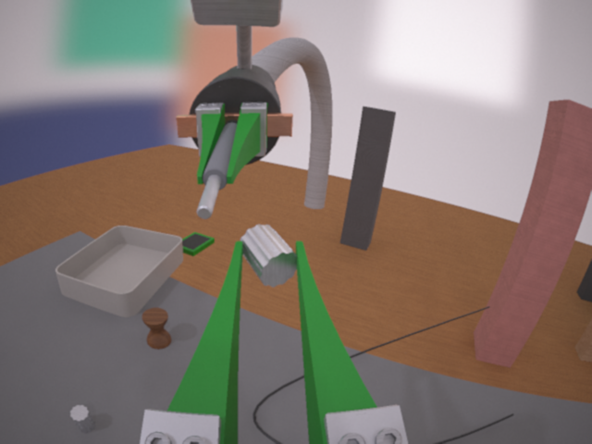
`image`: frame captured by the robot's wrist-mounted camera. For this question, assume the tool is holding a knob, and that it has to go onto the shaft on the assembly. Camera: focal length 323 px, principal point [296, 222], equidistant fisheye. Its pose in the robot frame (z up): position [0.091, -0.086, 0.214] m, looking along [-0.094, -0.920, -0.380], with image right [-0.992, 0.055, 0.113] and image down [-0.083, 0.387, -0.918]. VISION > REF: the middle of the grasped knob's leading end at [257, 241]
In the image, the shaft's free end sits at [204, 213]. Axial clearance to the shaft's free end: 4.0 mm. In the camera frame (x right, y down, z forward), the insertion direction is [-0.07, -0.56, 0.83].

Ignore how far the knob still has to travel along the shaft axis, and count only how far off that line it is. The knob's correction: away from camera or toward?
Toward the camera.

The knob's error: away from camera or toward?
Away from the camera.

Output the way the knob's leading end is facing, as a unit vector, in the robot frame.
[0.49, -0.86, 0.15]

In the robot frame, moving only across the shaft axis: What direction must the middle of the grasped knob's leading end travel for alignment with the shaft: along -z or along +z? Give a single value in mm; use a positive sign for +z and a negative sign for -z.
9

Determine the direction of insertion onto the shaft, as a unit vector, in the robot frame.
[0.04, -0.98, 0.19]

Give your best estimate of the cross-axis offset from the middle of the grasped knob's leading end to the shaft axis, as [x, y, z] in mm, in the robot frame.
[23.0, 2.6, 9.2]

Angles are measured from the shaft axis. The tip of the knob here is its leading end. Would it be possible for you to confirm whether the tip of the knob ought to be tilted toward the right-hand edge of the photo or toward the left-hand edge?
It ought to be tilted toward the right-hand edge.

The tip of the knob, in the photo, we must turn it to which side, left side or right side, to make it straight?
right

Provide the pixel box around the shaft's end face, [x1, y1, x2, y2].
[197, 208, 210, 218]

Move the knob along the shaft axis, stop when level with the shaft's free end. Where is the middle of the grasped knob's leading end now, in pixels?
[257, 235]

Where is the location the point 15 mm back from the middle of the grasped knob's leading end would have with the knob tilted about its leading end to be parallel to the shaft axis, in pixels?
[256, 264]

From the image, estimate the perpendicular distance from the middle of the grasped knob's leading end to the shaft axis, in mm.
25 mm
